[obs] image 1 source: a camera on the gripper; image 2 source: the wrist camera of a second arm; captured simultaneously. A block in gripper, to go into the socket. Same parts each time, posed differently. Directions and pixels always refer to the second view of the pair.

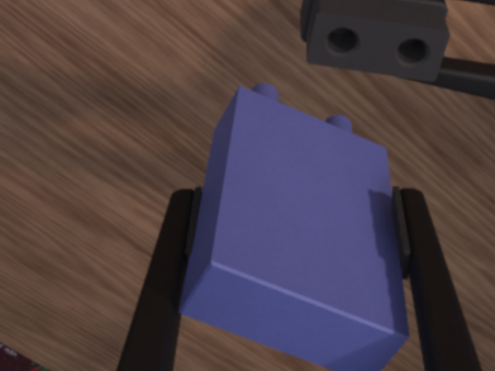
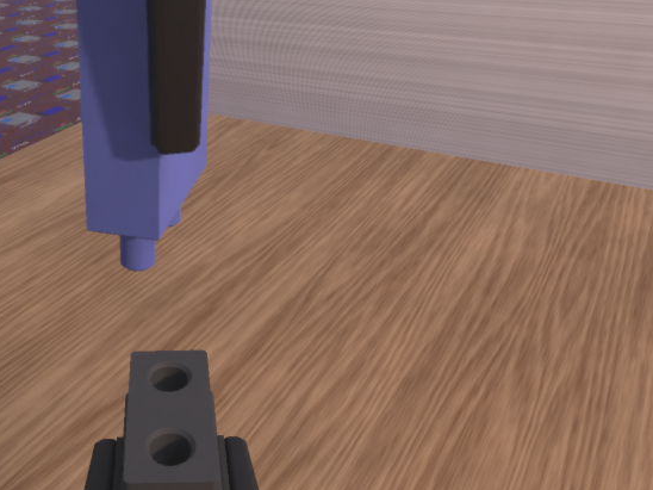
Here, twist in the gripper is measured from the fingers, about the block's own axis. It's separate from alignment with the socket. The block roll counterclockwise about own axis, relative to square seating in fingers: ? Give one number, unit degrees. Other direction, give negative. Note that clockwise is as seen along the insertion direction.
-26.8
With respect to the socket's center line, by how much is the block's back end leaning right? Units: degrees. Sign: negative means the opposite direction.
1.3
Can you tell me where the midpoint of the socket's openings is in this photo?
x=169, y=408
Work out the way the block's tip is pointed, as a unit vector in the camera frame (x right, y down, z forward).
[-0.01, 0.90, 0.43]
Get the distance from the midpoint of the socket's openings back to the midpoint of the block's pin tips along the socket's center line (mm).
24.7 mm

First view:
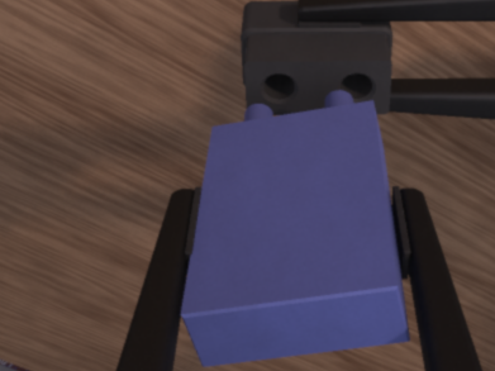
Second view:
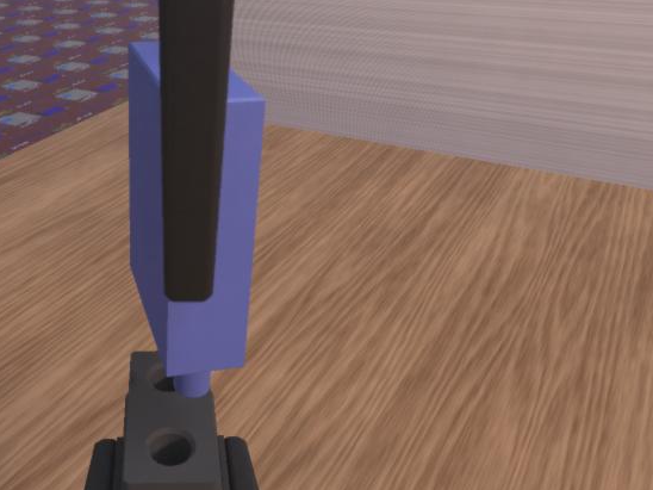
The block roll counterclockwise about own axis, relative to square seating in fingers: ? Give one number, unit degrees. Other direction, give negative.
11.9
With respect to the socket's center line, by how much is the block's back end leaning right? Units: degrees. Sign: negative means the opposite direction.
1.7
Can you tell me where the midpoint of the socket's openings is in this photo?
x=169, y=408
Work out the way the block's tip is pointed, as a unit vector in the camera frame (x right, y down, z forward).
[-0.02, 0.90, 0.44]
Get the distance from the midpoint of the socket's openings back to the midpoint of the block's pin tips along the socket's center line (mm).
8.7 mm

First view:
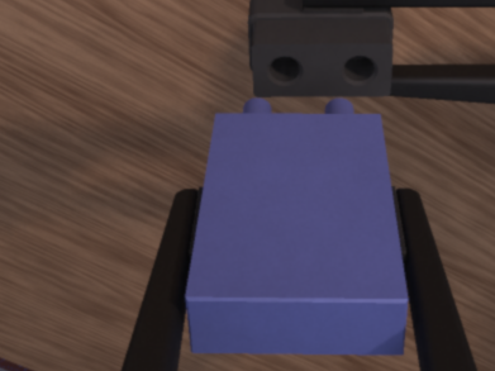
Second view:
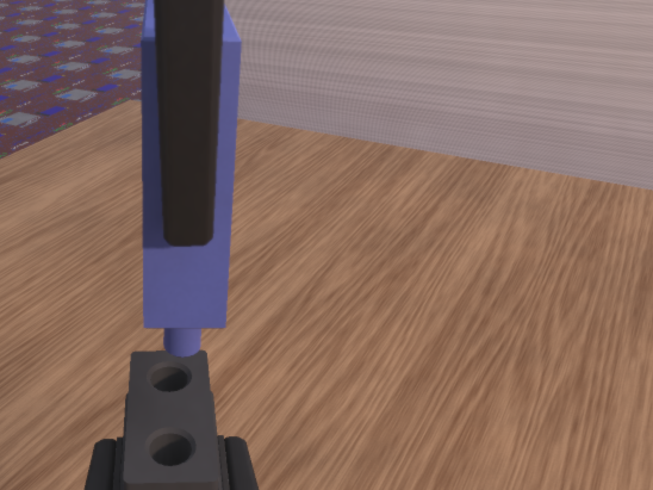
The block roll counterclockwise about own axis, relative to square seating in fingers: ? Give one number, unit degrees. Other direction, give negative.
0.0
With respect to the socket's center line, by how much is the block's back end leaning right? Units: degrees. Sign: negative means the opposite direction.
1.3
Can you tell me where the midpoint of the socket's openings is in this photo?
x=169, y=408
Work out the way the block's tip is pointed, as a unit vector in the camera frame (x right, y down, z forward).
[-0.01, 0.89, 0.45]
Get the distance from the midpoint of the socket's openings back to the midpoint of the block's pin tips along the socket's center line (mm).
16.5 mm

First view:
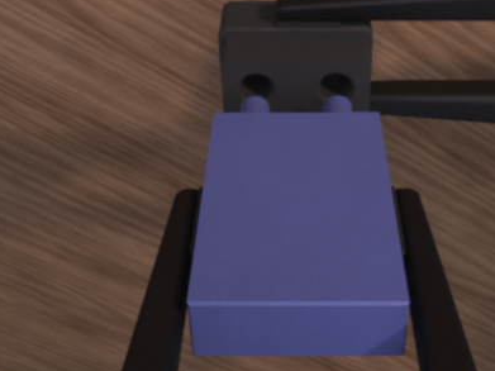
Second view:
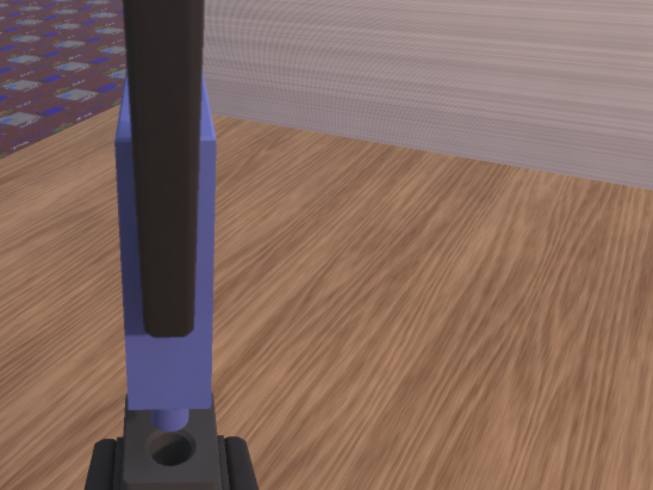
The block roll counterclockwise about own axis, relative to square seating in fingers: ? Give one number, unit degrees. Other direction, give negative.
0.0
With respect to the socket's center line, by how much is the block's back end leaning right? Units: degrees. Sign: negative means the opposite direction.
0.0
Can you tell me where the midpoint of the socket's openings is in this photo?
x=169, y=408
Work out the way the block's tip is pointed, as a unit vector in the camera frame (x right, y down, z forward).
[0.01, 0.89, 0.46]
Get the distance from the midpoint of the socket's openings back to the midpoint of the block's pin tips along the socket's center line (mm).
5.9 mm

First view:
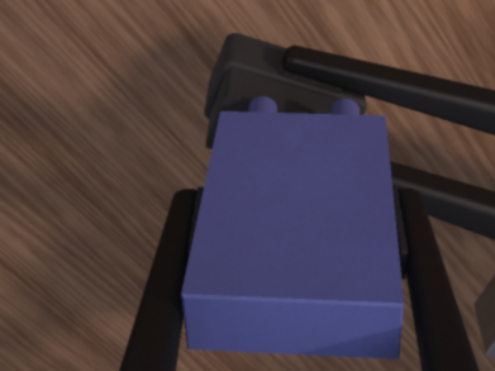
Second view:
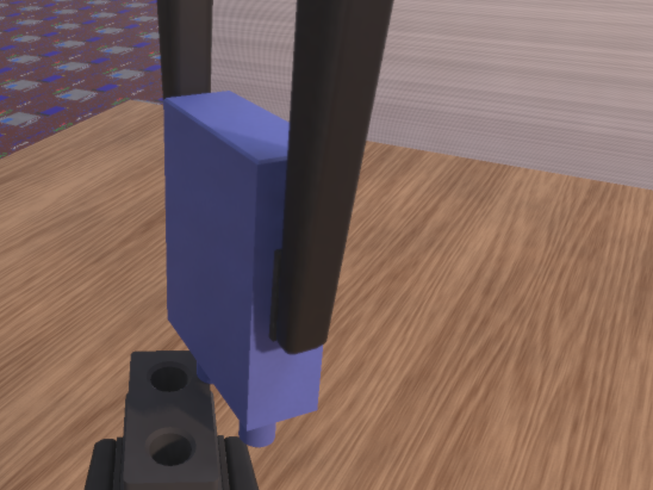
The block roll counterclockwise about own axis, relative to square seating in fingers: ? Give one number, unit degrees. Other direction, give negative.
0.0
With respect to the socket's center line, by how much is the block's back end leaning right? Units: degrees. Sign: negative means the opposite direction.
-0.2
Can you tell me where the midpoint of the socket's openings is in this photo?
x=169, y=408
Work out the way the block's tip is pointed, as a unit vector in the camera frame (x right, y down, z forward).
[0.01, 0.91, 0.41]
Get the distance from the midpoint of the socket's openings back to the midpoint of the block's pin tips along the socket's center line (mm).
1.0 mm

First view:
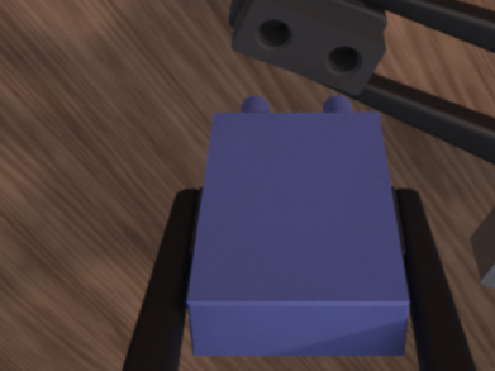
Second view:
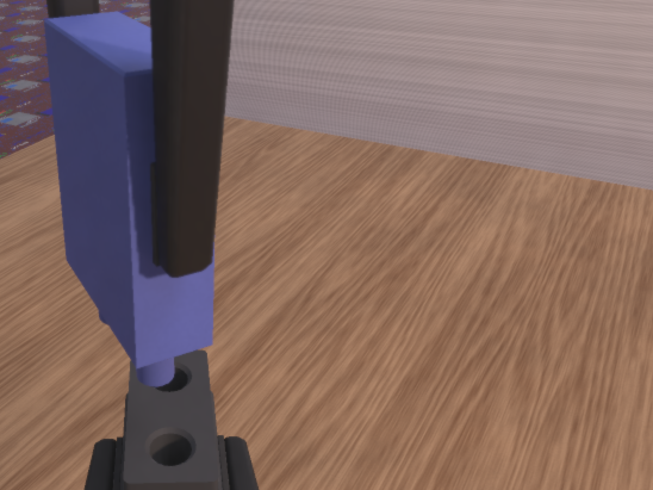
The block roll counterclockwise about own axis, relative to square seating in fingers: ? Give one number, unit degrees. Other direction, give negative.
0.0
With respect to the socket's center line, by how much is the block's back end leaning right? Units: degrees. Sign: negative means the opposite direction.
0.0
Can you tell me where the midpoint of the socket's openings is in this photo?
x=169, y=408
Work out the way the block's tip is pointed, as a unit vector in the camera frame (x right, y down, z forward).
[0.01, 0.89, 0.46]
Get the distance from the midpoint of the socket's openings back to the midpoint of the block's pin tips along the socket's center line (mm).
14.3 mm
